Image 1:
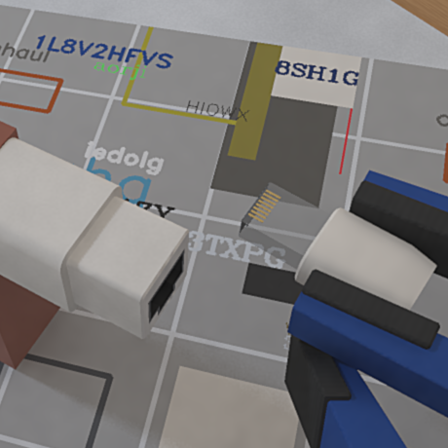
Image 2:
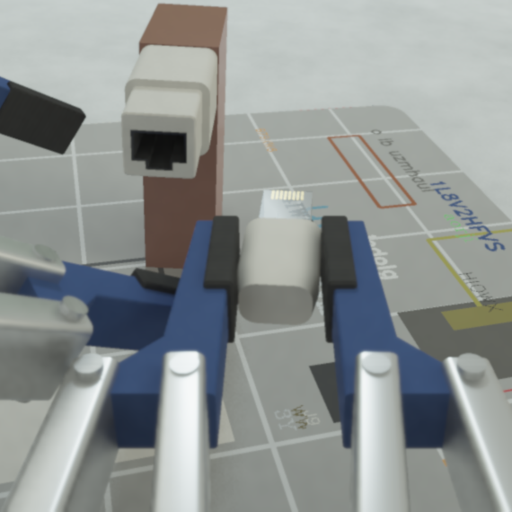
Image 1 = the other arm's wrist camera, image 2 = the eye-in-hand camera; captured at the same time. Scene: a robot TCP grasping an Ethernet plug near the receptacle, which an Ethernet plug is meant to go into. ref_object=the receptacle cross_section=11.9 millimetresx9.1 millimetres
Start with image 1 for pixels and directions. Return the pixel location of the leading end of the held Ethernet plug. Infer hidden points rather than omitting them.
(253, 209)
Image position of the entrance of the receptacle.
(166, 286)
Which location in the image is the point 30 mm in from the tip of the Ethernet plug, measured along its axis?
(381, 279)
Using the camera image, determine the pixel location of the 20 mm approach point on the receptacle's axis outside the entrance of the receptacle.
(263, 334)
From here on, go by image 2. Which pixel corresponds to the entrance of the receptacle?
(158, 146)
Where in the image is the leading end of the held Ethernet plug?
(288, 201)
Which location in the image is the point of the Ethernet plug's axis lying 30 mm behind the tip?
(278, 281)
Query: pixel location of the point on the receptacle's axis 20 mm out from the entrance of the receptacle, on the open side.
(145, 189)
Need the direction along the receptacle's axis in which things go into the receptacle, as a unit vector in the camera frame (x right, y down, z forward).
[0.00, -0.48, 0.88]
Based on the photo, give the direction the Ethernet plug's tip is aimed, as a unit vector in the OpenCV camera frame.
[0.08, -0.51, 0.86]
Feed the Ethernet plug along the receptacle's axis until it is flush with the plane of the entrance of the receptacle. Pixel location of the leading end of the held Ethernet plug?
(288, 194)
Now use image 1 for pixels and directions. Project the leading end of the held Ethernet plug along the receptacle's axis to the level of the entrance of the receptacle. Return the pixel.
(238, 202)
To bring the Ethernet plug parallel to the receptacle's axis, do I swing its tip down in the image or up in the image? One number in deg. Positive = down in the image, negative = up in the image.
5
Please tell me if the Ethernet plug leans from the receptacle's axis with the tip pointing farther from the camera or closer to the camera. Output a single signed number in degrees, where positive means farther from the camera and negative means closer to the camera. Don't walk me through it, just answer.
0
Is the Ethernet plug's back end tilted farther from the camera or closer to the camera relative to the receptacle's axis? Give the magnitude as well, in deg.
0°
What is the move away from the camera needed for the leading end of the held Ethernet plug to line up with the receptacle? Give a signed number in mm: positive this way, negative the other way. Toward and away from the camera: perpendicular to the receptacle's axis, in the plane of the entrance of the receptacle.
-26
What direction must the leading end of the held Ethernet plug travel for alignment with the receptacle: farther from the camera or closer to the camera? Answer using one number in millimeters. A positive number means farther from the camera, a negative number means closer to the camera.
-26
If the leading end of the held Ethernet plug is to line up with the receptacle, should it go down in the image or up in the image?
down
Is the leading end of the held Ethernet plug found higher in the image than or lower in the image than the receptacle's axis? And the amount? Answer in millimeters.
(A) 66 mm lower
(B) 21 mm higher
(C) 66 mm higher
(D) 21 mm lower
B
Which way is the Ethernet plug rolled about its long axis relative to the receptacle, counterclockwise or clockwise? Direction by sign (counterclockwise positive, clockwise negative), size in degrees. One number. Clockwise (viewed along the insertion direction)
3
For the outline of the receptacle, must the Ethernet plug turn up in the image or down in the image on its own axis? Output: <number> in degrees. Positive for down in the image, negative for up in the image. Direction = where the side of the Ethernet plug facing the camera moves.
-3
